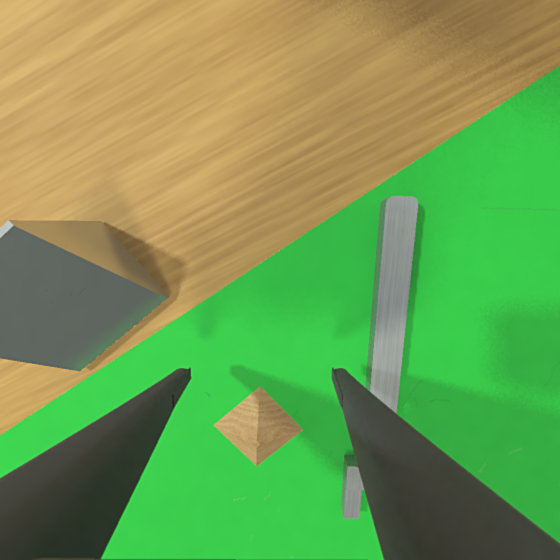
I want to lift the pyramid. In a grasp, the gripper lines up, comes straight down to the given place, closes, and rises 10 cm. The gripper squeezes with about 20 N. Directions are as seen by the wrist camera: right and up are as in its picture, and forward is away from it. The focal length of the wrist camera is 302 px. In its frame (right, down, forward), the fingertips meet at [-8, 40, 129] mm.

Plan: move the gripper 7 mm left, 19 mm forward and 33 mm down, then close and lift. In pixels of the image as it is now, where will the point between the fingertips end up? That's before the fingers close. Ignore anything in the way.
[249, 427]

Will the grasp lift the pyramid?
No
